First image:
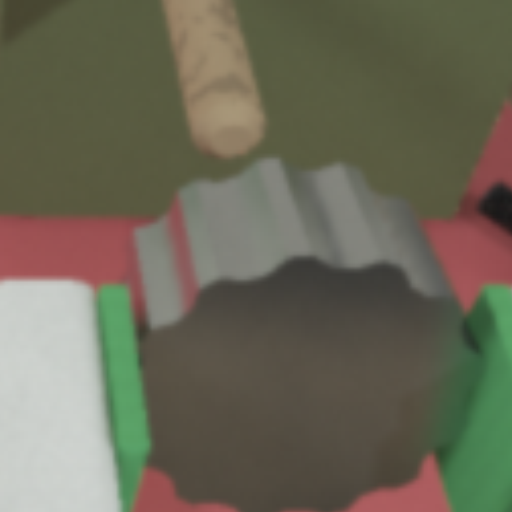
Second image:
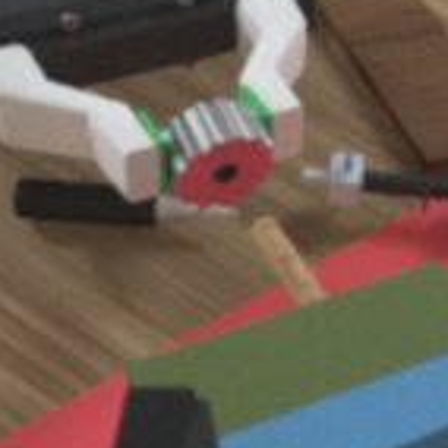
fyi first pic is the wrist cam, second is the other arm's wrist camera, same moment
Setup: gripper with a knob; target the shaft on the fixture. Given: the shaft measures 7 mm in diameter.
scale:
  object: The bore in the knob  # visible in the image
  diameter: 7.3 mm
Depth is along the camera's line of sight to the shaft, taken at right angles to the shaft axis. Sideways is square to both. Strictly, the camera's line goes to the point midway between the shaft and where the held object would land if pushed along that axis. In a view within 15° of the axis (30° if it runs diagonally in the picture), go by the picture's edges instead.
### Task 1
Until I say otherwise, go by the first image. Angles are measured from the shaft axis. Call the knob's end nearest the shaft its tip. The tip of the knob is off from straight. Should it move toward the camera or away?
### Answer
toward
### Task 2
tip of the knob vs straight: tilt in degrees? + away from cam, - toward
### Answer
+10.4°
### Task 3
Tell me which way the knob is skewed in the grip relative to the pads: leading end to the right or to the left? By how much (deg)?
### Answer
3.0° right
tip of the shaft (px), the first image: [231, 140]
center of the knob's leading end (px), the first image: [267, 296]
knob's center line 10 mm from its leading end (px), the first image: [289, 372]
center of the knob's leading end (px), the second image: [226, 173]
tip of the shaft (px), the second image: [260, 224]
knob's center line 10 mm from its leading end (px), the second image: [211, 144]
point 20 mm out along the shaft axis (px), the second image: [226, 174]
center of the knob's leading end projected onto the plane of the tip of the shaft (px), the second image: [260, 224]
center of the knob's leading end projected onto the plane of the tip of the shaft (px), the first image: [230, 140]
